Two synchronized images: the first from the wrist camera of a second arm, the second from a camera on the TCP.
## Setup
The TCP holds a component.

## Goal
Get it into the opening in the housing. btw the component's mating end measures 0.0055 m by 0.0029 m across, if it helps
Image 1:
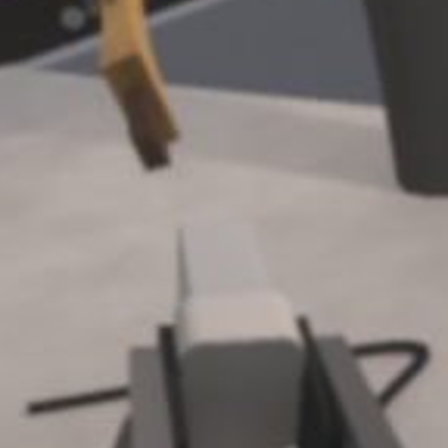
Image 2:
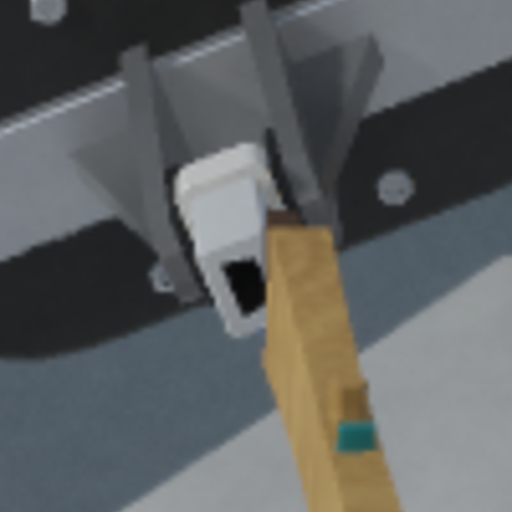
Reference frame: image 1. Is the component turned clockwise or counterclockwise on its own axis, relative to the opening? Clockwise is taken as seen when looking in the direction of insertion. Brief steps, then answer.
Across its tip, its midline runs from (140, 158) to (160, 149)
Matched to the opening, that would run from (139, 154) to (161, 153)
So it's rolled about 23° clockwise
=> Clockwise
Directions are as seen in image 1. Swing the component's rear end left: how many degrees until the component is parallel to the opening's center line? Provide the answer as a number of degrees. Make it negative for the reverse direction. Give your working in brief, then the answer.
Tip at (150, 153)
50 mm back along its center line: (125, 23)
If it were straight, that would be at (131, 12)
The difference has a component of 7.3 px left
At about 6.76 px/mm, that's 7.3 / 6.76 = 1.1 mm
Its rear end leans asin(1.1 / 50) = 1° that way, so its tip points right
=> -1
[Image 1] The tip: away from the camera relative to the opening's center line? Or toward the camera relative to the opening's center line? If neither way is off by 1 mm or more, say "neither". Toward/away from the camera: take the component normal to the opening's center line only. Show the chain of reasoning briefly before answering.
Image 1: tip at (150, 153), opening at (212, 263)
Image 2: tip at (279, 232), opening at (248, 285)
Let g be the gap along the axis, d the offset away from image 1's camera, and s the offset to the right in image 1
s ≈ -4.4 mm
In image 1 it looks 13.1 mm out along the axis: 0.51 g - 0.86 d - 0.03 s = 13.1
In image 2 it looks -4.4 mm out along the axis: 0.36 g + 0.93 d + 0.09 s = -4.4
Solving: g = 11.0 mm, d = -8.6 mm
=> Toward
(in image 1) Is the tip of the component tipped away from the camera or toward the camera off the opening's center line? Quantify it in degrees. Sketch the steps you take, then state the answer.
Tip at (150, 153)
50 mm back along its center line: (125, 23)
If it were straight, that would be at (131, 12)
The difference has a component of 9.4 px away from the camera
At about 6.38 px/mm, that's 9.4 / 6.38 = 1.5 mm
Its rear end leans asin(1.5 / 50) = 2° that way, so its tip points toward the camera
=> Toward, 2°
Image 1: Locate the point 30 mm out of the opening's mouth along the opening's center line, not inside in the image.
(187, 145)
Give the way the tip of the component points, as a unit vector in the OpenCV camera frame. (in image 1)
[0.05, 0.22, -0.97]
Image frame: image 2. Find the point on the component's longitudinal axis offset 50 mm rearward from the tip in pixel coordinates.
(347, 492)
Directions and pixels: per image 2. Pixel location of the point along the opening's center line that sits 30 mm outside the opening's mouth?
(266, 412)
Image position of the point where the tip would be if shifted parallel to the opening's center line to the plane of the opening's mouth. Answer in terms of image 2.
(272, 194)
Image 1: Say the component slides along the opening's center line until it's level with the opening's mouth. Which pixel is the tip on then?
(156, 199)
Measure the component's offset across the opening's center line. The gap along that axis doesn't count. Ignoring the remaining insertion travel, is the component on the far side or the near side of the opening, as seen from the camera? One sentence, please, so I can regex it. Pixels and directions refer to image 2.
It is on the near side.
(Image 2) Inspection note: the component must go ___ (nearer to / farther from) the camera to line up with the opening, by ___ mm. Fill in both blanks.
Farther from, 8.9 mm
